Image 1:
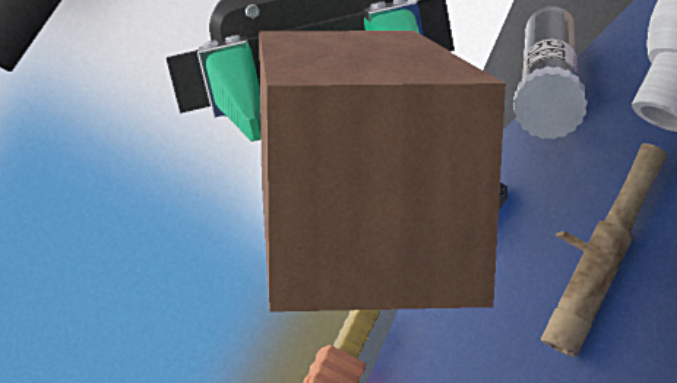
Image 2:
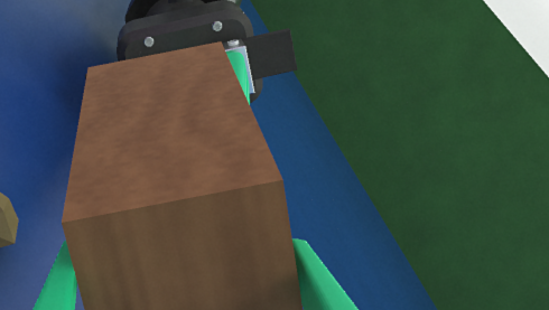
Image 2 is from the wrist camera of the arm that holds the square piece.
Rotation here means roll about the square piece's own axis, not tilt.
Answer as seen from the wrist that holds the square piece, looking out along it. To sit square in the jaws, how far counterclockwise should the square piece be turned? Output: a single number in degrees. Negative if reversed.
-12
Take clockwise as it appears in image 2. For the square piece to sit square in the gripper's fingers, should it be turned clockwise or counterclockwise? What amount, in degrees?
clockwise, 12 degrees
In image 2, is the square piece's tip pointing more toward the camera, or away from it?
away
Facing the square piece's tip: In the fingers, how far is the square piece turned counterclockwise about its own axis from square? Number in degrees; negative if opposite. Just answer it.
-12
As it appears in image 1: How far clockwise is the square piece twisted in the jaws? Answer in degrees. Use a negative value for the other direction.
+12
